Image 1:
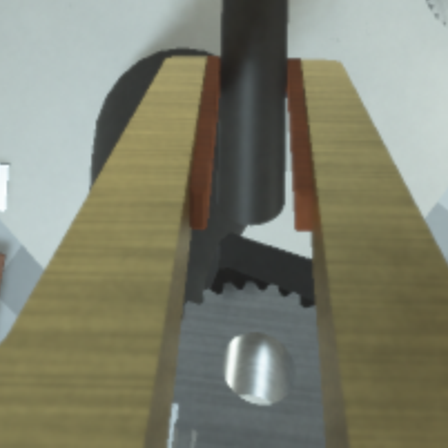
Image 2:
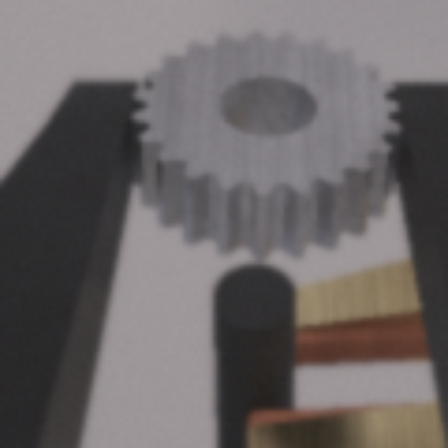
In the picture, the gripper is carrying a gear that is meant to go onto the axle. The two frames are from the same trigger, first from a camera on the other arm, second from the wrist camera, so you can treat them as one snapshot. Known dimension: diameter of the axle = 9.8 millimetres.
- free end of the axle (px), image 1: (251, 198)
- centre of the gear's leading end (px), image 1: (259, 366)
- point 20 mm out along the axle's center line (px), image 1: (248, 346)
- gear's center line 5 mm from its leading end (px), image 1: (254, 405)
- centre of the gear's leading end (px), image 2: (265, 170)
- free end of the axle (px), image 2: (254, 295)
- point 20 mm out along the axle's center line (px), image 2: (254, 170)
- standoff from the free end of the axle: 22 mm
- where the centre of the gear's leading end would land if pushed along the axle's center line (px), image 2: (264, 305)
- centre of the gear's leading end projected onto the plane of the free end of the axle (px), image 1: (261, 204)
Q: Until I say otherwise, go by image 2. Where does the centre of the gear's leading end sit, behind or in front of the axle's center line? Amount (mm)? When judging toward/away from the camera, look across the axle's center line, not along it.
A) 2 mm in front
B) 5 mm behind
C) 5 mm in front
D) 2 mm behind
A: A
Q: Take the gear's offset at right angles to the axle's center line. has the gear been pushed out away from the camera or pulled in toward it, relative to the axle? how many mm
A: pulled in toward the camera, 2 mm
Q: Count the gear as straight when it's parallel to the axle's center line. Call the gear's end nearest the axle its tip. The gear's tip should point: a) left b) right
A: b
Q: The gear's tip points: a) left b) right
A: a
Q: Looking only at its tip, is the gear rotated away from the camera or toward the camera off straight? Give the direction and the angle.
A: Toward the camera, 6°
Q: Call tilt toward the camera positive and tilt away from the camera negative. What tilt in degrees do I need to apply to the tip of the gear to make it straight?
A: -6°
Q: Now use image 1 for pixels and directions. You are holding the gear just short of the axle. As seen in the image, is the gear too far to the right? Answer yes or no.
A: Yes
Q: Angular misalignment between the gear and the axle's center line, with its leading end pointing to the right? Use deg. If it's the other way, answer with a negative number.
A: 6
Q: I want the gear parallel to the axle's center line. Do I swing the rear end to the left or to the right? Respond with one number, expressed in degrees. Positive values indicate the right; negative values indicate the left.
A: 6
